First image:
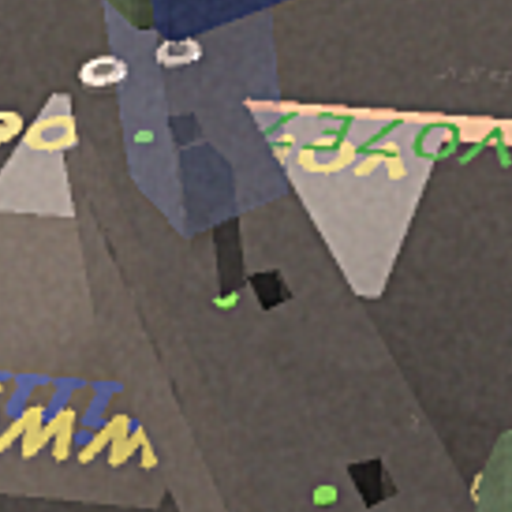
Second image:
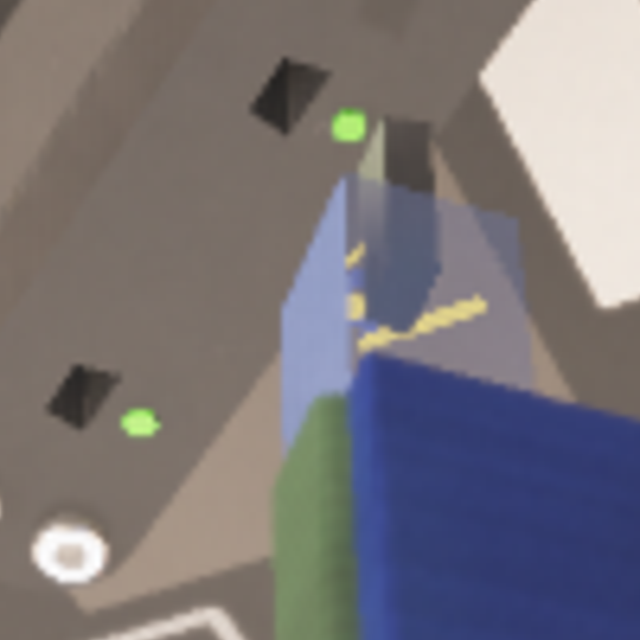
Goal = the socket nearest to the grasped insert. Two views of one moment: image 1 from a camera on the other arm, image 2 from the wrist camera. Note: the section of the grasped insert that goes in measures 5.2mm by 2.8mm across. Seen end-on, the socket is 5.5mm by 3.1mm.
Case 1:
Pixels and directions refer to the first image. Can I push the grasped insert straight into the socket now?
No. Roll the grasped insert 11° clockwise, as seen from its tail end. Move the grasped insert 4.4 mm right and 4.3 mm away from the camera. Then slide it straight in.
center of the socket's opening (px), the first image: [270, 288]
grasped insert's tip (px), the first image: [221, 280]
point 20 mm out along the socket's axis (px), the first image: [251, 126]
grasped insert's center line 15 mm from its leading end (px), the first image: [205, 153]
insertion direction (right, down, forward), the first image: [-0.03, 0.81, 0.59]
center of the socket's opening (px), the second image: [287, 95]
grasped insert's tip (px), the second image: [392, 147]
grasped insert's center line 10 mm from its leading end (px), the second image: [398, 251]
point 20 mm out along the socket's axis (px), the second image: [294, 298]
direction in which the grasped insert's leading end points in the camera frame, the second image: [-0.03, -0.61, 0.79]
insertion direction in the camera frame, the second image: [-0.04, -0.61, 0.79]
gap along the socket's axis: 5.8 mm
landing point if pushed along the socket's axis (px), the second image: [388, 92]
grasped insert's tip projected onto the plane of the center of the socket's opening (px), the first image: [227, 325]
